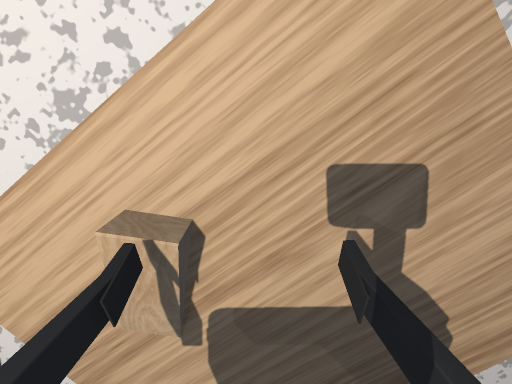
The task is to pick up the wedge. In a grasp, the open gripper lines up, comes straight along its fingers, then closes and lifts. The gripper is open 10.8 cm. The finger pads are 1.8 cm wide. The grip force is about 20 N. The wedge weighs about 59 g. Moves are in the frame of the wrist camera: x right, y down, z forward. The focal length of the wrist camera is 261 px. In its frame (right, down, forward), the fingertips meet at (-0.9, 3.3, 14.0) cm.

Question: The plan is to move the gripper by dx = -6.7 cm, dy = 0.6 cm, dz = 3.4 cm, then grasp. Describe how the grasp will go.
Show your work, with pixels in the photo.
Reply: Open fingertips: (61, 252) and (222, 250)
Their height above the table: 1.8 cm
Way in: clear.
The fingers overlap it by 1.3 cm from their tips.
Width at the pads: 5.0 cm
Once gripped, the pads press on it about 5° from head-on.
Weight: about 59 g
Center of mass: (150, 269)
The pads can hold that.
Answer: It's held firmly, and lifts cleanly.
